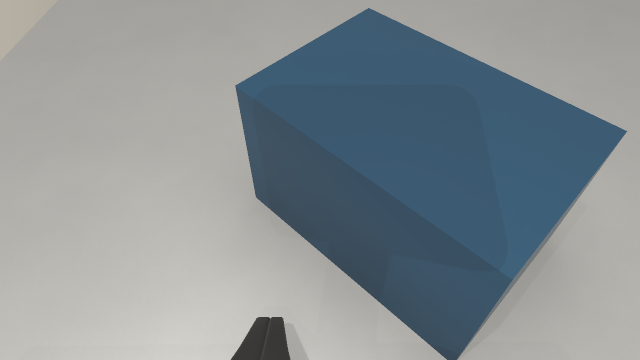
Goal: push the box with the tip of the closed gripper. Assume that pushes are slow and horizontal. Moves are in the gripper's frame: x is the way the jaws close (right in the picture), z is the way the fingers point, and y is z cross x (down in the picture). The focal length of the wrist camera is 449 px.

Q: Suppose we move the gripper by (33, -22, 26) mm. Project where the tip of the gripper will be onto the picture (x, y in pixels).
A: (371, 230)

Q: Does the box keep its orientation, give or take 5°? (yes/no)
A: yes
